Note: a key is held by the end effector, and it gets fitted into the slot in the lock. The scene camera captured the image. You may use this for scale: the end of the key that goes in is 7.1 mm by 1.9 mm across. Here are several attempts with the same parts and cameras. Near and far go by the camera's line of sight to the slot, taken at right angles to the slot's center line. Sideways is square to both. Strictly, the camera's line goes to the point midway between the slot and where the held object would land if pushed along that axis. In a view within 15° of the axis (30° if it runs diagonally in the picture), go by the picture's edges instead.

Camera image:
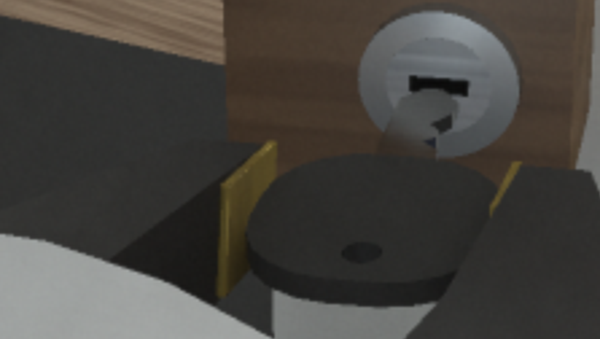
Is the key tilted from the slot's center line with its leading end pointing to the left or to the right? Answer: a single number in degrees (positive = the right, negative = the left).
0

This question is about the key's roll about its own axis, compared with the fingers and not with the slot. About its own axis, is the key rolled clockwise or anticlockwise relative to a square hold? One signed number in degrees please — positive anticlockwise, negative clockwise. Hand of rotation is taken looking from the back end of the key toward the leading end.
0

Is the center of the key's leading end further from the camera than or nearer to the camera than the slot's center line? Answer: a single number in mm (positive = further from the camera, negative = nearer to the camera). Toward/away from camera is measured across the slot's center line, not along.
0.0

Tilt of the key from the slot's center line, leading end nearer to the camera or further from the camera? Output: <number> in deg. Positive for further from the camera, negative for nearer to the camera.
0

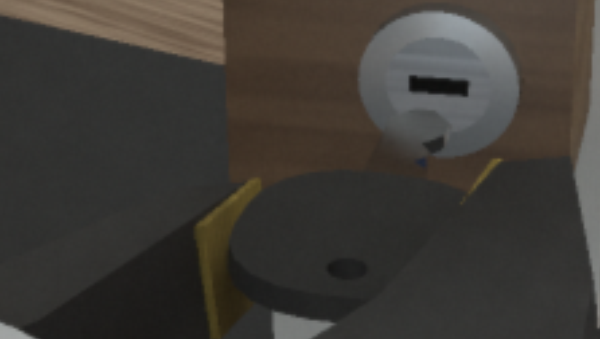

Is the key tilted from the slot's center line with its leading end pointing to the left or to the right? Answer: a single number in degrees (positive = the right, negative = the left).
1

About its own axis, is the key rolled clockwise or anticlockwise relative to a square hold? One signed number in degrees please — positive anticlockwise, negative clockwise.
-13

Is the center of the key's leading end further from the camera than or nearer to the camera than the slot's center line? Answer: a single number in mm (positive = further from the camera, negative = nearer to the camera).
0.1

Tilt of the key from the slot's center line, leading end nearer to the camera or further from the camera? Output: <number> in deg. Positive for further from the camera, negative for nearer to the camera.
2

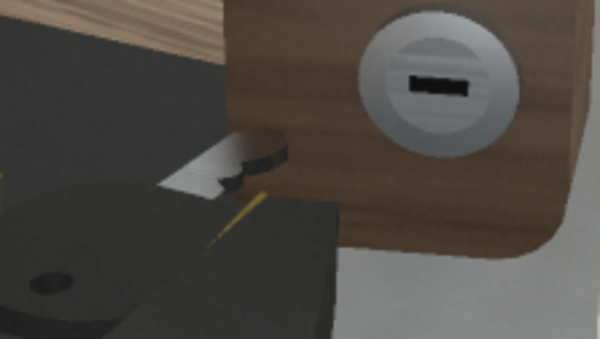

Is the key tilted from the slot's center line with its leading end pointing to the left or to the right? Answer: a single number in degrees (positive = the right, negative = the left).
16

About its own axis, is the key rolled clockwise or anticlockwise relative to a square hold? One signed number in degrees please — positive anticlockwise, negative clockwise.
0

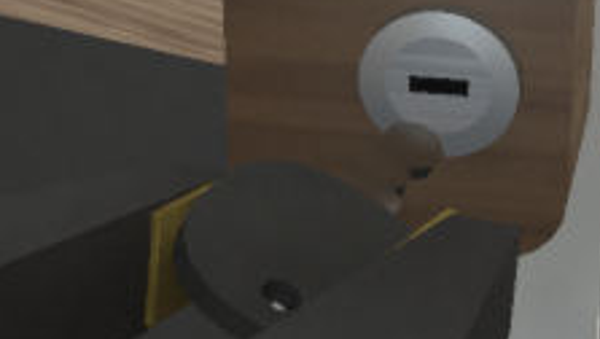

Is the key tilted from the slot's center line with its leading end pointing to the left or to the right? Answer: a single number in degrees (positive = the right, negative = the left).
10

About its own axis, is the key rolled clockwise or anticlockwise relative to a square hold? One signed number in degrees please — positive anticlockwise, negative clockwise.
-27

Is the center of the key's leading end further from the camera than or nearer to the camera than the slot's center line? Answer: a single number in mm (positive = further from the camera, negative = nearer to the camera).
1.0

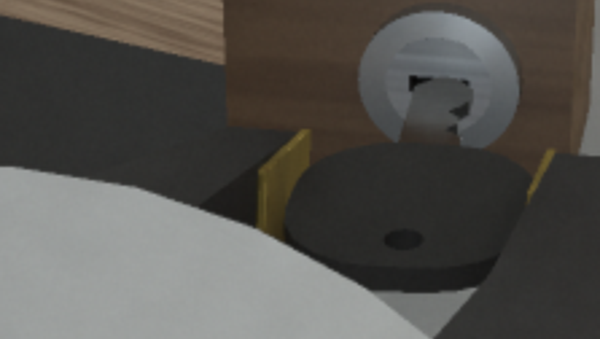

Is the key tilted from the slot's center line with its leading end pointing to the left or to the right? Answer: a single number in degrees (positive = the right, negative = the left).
-4

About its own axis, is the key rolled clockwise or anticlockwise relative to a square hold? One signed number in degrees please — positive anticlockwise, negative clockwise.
0

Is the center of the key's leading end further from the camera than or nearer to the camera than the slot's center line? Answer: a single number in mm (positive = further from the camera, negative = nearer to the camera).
-1.5

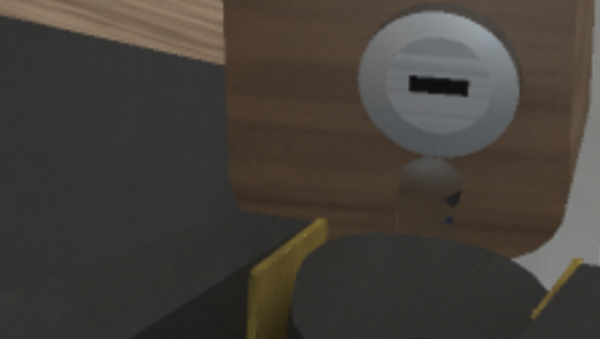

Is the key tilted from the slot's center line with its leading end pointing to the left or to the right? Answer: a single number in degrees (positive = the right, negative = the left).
-9

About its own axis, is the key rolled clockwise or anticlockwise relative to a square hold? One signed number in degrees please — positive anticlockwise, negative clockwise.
-10

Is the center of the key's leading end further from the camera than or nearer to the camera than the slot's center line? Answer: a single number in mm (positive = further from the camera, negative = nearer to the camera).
0.9

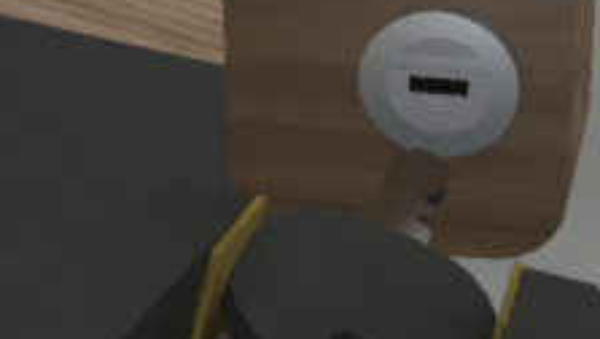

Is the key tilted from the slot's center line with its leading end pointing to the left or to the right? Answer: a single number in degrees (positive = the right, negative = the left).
0

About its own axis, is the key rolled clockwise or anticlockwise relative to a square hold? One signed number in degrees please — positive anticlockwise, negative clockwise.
-10

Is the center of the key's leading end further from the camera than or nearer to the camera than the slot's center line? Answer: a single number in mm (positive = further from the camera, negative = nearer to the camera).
-1.4

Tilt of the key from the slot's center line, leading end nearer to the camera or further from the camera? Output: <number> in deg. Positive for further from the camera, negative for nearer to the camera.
0

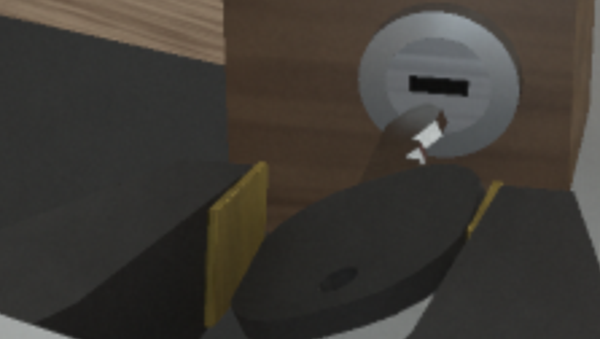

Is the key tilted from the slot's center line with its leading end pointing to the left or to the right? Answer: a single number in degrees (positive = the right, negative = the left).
0

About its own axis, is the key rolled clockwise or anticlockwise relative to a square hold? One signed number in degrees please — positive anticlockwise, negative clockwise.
23

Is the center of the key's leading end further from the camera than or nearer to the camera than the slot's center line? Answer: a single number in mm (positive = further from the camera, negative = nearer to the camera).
-1.3

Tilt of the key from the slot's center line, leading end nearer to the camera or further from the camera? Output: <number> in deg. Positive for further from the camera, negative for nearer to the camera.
0
